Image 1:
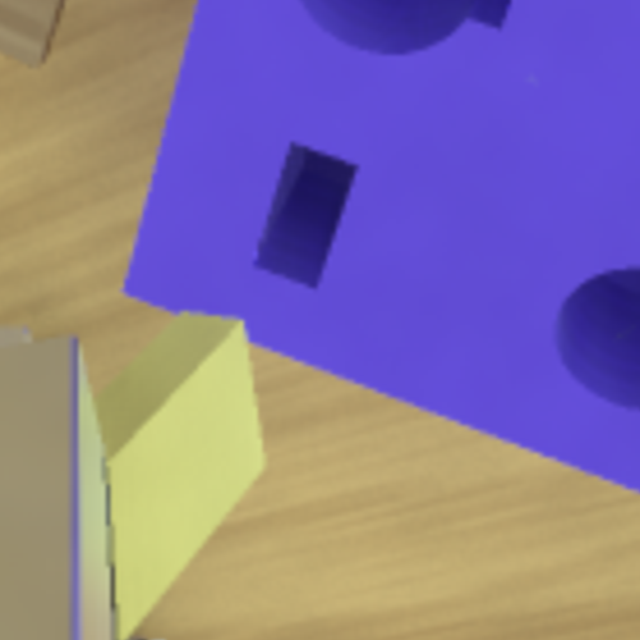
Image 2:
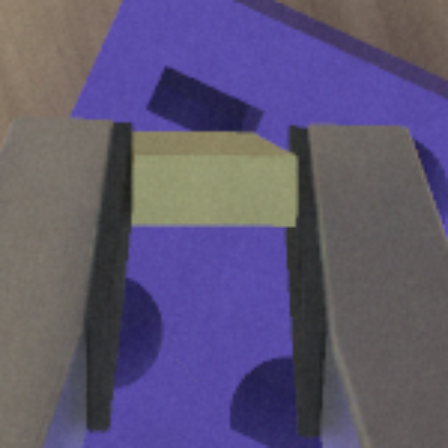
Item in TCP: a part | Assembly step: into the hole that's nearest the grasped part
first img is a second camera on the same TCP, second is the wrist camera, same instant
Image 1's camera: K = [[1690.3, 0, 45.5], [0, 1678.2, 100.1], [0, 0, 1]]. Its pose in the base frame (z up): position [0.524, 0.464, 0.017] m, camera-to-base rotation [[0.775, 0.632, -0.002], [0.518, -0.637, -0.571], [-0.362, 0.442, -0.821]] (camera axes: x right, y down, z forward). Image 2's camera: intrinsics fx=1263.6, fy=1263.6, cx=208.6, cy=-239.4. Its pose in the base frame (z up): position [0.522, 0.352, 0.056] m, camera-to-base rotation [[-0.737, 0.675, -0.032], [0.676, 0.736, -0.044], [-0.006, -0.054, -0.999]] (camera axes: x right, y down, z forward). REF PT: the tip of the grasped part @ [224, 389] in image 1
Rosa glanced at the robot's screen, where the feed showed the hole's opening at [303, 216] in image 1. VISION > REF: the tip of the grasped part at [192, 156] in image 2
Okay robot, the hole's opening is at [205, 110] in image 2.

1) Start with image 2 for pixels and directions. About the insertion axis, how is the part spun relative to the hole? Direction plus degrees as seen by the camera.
CCW 23°
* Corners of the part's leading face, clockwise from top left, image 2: [132, 130], [252, 132], [252, 183], [131, 181]
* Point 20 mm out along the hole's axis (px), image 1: [247, 334]
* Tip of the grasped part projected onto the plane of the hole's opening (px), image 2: [196, 106]
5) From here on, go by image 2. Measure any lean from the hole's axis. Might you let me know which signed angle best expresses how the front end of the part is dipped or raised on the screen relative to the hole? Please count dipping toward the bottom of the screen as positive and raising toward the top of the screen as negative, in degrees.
+10°
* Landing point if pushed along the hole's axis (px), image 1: [300, 228]
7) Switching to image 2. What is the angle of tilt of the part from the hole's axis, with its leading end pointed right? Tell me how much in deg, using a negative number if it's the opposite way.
-4
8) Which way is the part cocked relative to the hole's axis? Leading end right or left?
Left
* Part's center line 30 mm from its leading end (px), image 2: [208, 179]
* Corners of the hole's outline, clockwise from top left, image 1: [290, 141], [358, 165], [316, 289], [252, 265]
